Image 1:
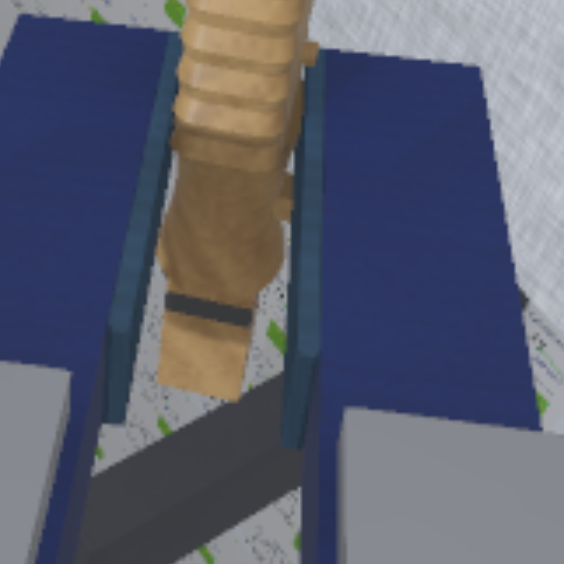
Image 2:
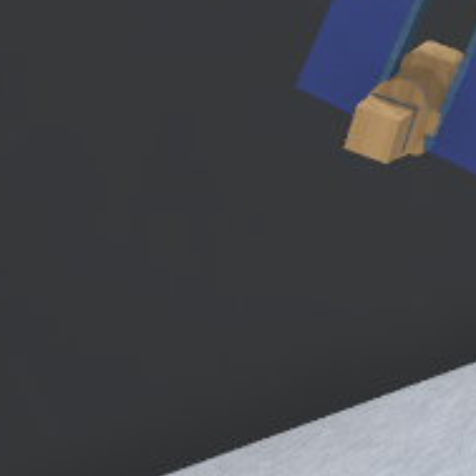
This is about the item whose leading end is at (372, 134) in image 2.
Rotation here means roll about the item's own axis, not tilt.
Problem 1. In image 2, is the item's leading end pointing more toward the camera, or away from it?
Toward
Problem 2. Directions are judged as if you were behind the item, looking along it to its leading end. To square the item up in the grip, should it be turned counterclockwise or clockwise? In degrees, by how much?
Counterclockwise, 6.2 deg
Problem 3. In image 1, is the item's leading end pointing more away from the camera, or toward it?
Away
